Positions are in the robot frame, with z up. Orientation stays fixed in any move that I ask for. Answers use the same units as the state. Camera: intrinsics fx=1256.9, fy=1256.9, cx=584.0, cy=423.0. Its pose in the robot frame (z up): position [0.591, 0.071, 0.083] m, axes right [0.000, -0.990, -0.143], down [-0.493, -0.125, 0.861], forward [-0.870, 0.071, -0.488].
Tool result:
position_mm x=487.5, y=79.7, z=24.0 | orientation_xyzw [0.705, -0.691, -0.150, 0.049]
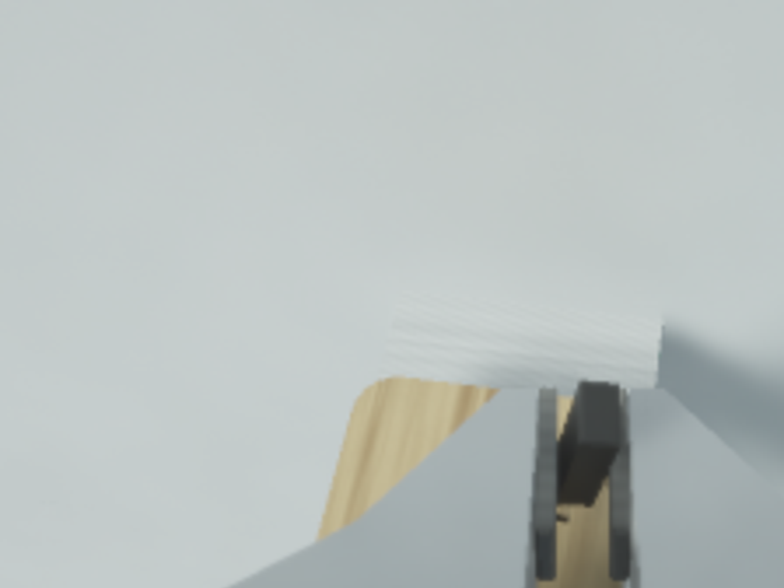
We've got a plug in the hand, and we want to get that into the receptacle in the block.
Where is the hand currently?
x=487.5, y=79.7, z=24.0

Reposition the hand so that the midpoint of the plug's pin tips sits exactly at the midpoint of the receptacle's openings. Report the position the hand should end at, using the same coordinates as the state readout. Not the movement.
x=486.2, y=79.7, z=23.9
